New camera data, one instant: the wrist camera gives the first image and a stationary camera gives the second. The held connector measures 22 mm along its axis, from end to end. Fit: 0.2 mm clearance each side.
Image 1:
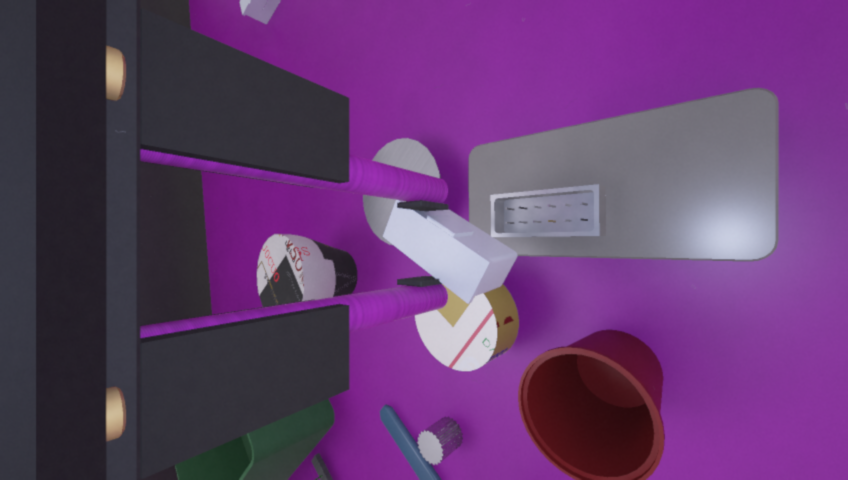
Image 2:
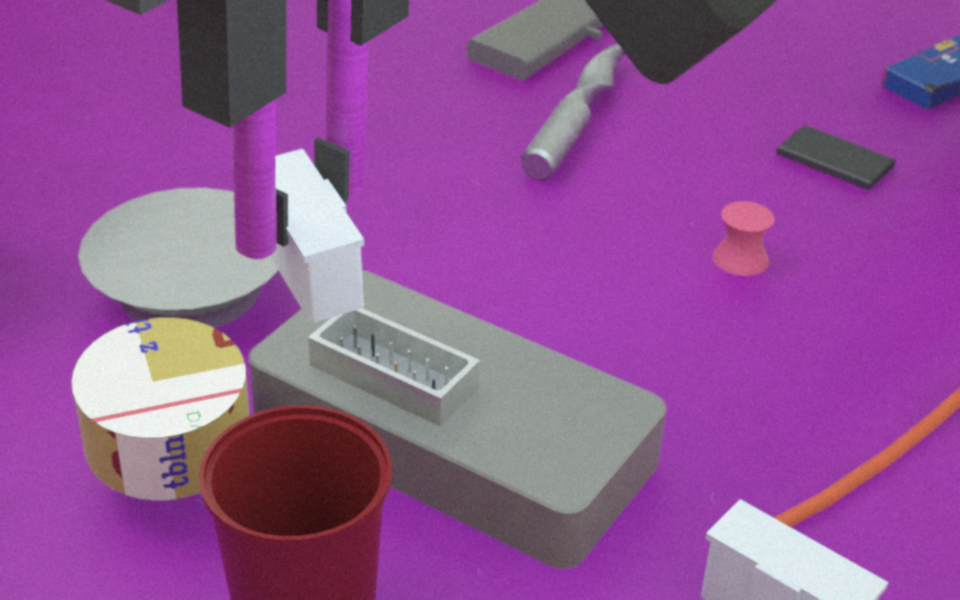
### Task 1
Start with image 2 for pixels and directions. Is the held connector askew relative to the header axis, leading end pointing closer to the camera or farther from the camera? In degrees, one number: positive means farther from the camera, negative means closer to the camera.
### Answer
3
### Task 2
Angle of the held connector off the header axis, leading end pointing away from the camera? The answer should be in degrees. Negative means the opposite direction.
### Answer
3
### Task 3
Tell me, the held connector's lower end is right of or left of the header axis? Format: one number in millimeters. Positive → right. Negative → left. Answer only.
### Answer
-21.0
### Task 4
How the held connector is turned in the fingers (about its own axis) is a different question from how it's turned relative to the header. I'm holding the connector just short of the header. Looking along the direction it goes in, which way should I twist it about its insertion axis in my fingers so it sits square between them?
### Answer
Counterclockwise
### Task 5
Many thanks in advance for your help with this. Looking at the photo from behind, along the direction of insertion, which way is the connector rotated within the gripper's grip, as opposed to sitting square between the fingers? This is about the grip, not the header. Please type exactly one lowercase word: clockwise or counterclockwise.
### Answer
clockwise
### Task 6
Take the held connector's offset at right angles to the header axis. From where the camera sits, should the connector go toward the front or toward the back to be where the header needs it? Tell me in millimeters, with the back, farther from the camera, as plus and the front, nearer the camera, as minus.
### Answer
-2.4 mm
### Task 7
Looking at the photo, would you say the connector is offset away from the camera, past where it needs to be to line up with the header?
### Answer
Yes
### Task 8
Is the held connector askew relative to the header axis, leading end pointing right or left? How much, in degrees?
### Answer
Right, 2°
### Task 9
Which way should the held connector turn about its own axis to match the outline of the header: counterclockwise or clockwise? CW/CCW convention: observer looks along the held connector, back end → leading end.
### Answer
Counterclockwise
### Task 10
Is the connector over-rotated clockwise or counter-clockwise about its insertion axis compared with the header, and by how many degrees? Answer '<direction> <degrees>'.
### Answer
clockwise 31
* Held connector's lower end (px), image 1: [466, 242]
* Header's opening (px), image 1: [539, 213]
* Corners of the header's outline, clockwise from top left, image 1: [494, 198], [594, 189], [594, 231], [494, 233]
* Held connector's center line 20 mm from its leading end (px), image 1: [434, 247]
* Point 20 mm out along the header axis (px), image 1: [517, 210]
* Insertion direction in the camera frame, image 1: [0.64, -0.02, 0.76]
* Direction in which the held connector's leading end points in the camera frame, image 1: [0.63, -0.08, 0.77]
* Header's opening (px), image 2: [393, 348]
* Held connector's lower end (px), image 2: [309, 270]
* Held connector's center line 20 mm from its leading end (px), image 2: [304, 208]
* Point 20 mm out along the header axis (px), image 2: [392, 288]
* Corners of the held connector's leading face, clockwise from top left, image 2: [257, 234], [308, 219], [365, 307], [310, 324]
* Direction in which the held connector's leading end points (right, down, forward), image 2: [0.00, 0.75, 0.66]
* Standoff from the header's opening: 24.9 mm
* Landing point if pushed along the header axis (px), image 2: [313, 345]
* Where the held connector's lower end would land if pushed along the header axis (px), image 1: [498, 241]
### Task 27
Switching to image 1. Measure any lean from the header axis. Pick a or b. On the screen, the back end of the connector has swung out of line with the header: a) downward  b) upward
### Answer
a
